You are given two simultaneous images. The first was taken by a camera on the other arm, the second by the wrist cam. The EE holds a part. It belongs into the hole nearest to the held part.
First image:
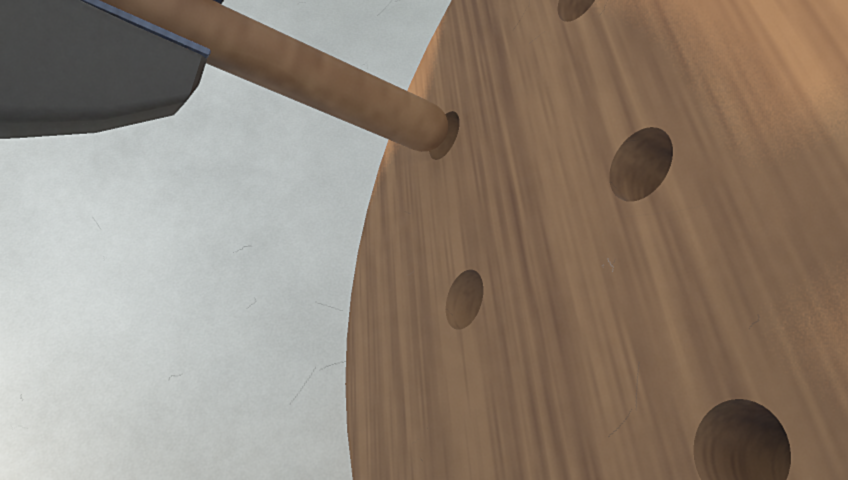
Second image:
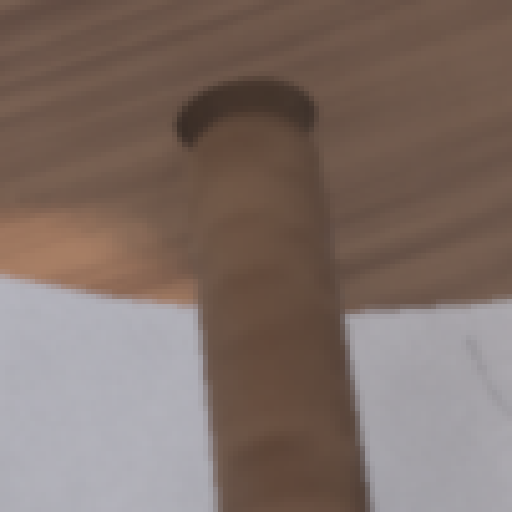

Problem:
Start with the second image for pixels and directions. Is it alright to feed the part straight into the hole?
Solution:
Yes. It's lined up and straight, so slide it straight in.

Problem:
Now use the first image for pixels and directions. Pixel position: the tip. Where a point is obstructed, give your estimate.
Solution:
(442, 135)

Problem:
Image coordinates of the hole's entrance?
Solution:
(443, 135)

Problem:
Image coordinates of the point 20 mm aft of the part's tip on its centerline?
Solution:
(336, 88)

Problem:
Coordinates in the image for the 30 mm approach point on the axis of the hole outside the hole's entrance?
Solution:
(276, 60)

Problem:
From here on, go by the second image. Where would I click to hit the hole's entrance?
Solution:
(246, 121)

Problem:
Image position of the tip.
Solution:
(246, 124)

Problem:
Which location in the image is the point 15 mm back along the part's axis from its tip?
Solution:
(272, 328)

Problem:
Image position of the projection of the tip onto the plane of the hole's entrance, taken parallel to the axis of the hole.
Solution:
(246, 121)

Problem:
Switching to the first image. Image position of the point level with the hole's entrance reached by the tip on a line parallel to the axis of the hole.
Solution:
(443, 135)

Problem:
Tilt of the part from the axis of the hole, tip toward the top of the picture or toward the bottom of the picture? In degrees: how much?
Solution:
0°
